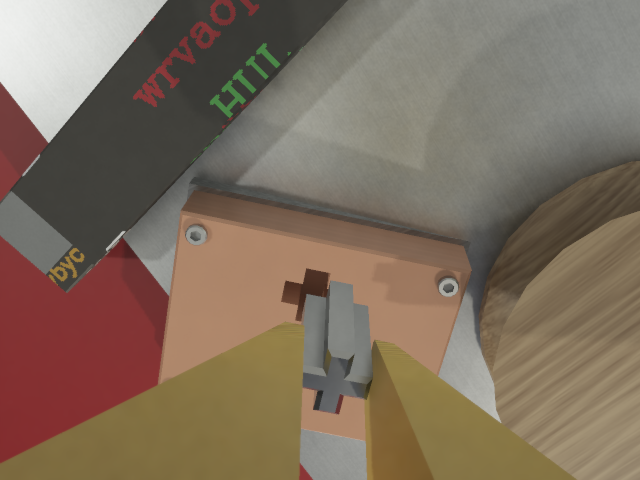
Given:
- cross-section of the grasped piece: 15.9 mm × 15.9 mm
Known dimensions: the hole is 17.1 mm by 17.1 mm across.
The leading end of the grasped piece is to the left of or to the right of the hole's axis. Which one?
Right

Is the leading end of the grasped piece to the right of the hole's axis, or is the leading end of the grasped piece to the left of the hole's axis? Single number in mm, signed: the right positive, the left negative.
6.4

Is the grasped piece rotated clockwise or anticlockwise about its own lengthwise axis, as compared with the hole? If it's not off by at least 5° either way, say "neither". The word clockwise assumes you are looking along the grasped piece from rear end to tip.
neither
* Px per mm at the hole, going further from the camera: 3.1

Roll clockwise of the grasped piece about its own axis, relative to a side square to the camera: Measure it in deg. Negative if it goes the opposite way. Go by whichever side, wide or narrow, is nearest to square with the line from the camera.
11

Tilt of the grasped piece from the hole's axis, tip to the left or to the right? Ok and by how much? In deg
Left, 1°
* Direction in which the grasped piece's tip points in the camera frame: [0.02, -0.39, 0.92]
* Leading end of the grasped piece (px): (335, 307)
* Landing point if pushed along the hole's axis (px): (337, 275)

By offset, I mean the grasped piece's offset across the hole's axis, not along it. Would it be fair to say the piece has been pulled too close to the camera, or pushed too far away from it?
pulled

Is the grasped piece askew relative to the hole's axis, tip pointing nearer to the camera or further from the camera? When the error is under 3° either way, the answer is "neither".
neither

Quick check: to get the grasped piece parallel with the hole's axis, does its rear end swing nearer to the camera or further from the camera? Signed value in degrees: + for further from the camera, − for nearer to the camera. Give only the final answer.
0
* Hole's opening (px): (312, 297)
